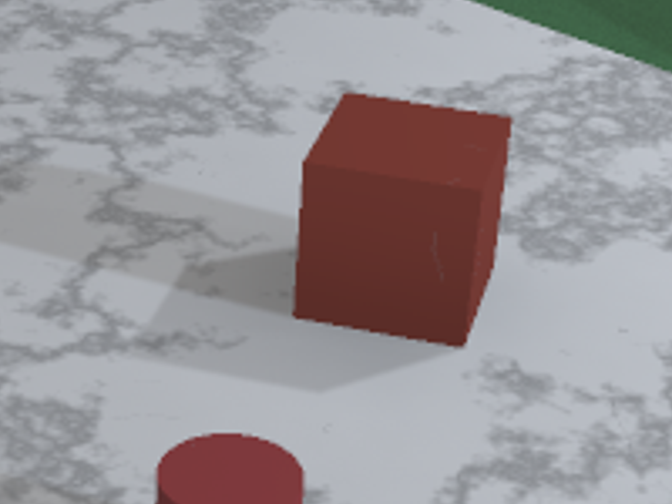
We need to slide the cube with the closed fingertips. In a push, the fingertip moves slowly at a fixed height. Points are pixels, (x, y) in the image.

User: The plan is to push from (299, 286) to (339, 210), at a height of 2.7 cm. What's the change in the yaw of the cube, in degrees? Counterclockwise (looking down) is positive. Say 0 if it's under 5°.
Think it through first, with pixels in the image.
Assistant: In the image, it goes mostly up.
The center of mass is at (402, 217). Projected to the push's height, it's at (405, 195).
The push's line passes left of the center of mass.
Pushing up, left of the center of mass, turns it clockwise.
Answer: -17
